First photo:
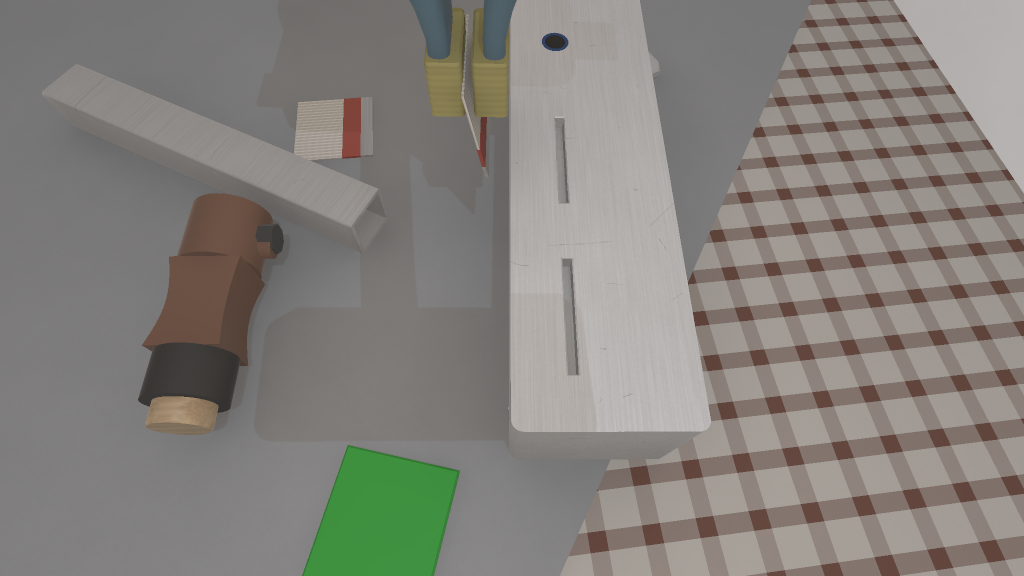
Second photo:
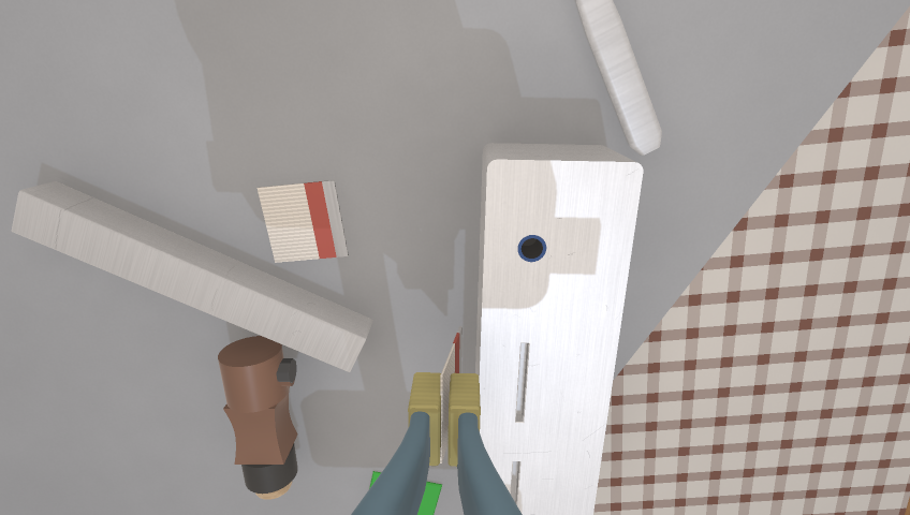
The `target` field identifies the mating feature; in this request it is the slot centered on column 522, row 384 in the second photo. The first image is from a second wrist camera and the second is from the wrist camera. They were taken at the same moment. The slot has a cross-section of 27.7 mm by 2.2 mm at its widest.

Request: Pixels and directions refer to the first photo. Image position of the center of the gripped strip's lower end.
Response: (488, 137)
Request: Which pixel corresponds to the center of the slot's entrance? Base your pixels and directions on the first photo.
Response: (561, 157)
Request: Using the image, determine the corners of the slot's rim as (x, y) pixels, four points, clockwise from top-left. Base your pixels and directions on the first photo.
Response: (555, 117), (563, 117), (568, 202), (559, 202)
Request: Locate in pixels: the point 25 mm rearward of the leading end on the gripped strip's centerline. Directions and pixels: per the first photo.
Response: (465, 56)
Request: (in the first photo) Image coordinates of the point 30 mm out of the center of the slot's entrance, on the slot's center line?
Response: (576, 59)
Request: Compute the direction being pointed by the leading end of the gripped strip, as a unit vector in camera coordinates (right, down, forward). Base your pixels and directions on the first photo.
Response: [0.15, 0.46, 0.88]
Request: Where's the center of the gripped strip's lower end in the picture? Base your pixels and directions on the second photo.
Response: (460, 366)
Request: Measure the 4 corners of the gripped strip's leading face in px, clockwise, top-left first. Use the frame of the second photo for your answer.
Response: (459, 327), (462, 327), (460, 403), (457, 402)
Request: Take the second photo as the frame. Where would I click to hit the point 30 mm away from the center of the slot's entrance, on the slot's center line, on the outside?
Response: (535, 455)
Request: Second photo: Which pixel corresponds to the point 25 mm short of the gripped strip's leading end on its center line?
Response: (441, 418)
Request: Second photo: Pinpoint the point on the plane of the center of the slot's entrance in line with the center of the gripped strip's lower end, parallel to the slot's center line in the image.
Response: (460, 365)
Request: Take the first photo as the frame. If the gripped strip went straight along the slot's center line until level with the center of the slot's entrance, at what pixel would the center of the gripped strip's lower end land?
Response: (488, 138)
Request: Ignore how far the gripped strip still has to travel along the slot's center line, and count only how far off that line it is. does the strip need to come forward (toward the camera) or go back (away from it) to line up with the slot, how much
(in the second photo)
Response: back, 8.2 mm
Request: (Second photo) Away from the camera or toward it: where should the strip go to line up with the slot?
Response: Away from it
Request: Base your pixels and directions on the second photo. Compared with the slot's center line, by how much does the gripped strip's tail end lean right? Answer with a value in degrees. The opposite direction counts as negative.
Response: -10
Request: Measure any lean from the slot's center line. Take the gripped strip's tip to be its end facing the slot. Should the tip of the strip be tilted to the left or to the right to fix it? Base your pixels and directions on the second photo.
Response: The tip should be tilted to the left.
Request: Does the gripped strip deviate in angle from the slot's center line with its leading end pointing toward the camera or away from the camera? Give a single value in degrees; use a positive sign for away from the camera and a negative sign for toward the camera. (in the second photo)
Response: +2
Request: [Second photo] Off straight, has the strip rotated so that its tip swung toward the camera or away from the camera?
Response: Away from the camera
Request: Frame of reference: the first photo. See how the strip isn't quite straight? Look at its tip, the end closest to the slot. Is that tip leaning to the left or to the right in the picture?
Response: Right
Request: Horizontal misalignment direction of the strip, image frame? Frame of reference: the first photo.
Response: left
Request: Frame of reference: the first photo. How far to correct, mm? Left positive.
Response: -19.2 mm
